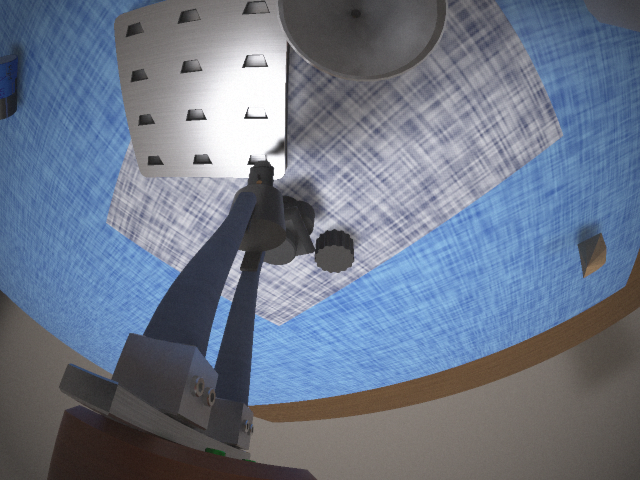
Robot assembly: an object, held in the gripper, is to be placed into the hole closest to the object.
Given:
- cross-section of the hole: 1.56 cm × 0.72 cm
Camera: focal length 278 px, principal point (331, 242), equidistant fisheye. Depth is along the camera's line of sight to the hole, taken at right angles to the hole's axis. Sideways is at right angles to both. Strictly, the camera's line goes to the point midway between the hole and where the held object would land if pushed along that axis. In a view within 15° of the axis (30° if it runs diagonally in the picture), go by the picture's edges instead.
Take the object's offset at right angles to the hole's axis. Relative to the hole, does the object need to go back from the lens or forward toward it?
Back from the lens, 4.1 mm.
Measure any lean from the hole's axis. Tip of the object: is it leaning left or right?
Left.
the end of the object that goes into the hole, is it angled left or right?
left
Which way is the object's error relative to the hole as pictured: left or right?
Right
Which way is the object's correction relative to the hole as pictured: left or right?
Left
